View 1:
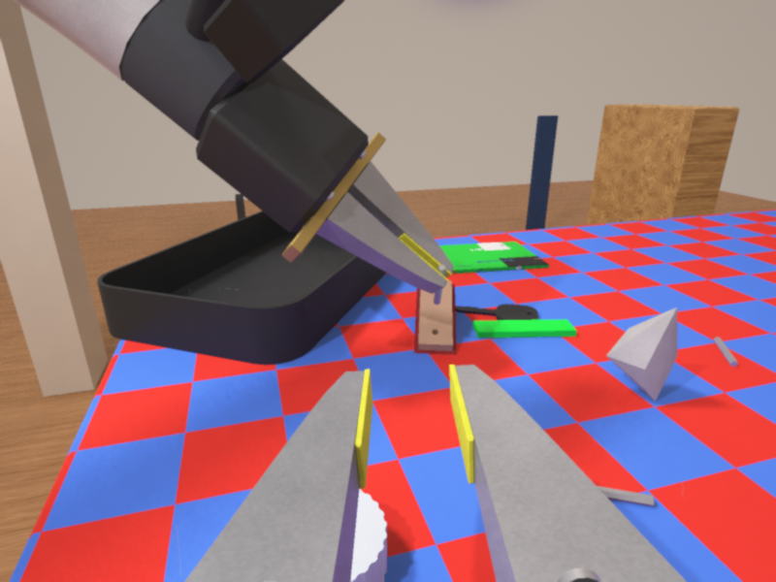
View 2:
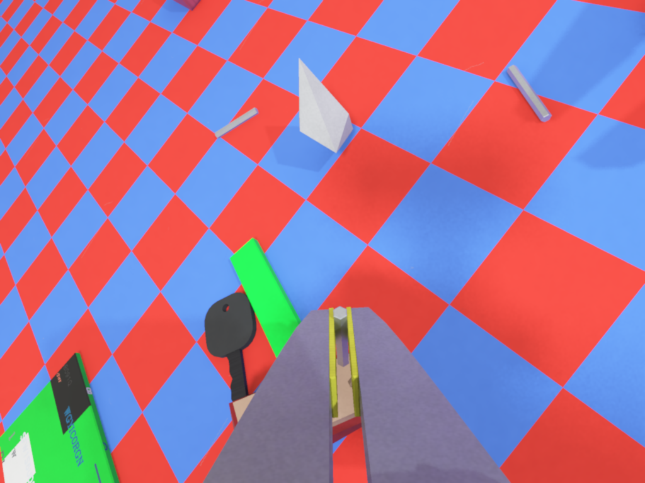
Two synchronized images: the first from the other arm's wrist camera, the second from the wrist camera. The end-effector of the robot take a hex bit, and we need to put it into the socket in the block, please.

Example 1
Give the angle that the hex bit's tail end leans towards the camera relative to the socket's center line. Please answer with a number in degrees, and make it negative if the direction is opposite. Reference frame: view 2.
-4

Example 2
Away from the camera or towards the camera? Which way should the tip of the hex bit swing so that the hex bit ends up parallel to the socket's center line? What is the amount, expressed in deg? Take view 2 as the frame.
4° away

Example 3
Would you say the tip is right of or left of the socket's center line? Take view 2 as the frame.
left

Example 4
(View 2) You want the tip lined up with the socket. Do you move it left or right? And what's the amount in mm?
2.4 mm right

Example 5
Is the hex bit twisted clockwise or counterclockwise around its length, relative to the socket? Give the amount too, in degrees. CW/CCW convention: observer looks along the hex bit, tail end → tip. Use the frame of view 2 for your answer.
19° clockwise

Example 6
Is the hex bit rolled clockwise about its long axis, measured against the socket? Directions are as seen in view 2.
yes
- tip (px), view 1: (436, 302)
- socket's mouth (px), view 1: (435, 331)
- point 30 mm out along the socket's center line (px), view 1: (436, 298)
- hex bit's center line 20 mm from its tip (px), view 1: (440, 279)
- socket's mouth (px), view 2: (353, 382)
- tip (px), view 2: (343, 361)
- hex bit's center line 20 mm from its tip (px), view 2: (341, 331)
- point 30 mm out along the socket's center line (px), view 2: (349, 351)
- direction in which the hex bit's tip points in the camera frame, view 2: [0.07, 0.64, 0.77]
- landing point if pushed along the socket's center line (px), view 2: (347, 384)
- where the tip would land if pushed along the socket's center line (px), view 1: (435, 328)
